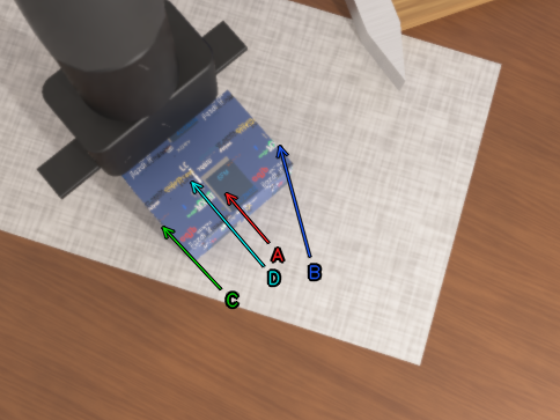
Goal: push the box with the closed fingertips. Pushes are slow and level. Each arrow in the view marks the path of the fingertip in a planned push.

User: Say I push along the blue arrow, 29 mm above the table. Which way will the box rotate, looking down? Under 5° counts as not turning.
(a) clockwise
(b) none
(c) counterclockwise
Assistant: c
